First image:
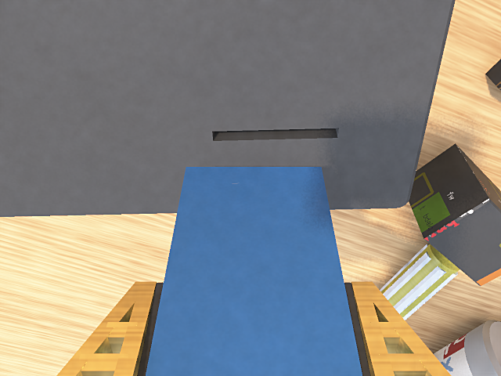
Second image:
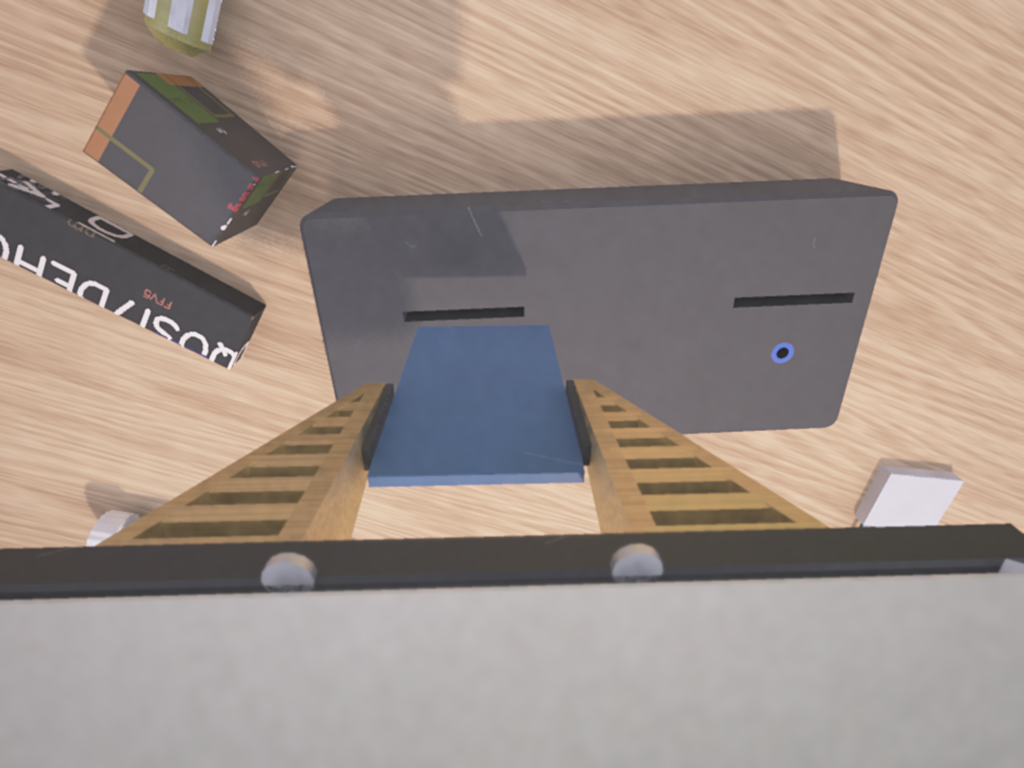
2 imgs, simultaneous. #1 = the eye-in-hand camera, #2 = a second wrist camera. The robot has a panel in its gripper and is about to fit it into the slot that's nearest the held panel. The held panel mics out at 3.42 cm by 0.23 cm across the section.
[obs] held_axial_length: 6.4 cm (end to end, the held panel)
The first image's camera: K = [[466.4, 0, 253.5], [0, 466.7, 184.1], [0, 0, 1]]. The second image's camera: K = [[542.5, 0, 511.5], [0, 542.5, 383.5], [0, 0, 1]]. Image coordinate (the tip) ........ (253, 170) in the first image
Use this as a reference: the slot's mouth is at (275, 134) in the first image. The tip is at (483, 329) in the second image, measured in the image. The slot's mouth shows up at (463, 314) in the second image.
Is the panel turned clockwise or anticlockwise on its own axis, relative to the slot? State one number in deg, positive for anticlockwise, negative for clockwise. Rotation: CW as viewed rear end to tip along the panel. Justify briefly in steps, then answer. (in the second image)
Across its tip, its midline runs from (418, 330) to (548, 328)
Matched to the slot, that would run from (418, 332) to (548, 326)
So it's rolled about 2° clockwise
So: -2
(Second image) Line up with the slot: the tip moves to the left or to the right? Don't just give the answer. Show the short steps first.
Tip at (483, 329), slot at (463, 314)
Gap along the axis ≈ 15.1 mm
Pushed straight in, it lands at (484, 310)
Its miss has a component of 20.4 px to the right
Scale that way ≈ 3.49 px/mm
Offset = 20.4 / 3.49 = 5.8 mm
So: left
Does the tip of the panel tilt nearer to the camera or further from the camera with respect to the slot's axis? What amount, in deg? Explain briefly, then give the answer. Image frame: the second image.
If it were straight, the panel would be seen about 21° from end-on
It's seen about 22° from end-on
Its rear end leans 22 - 21 = 1° further from the camera, so its tip points nearer to the camera
So: nearer, 1 deg
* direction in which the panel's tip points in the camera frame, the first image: [0.00, -0.61, 0.79]
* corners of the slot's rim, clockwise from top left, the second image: (402, 311), (524, 306), (524, 316), (403, 322)
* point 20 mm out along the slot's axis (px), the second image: (459, 341)
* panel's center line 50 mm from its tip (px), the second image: (479, 432)
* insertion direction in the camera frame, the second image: [-0.03, -0.46, 0.89]
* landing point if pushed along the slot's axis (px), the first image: (253, 138)
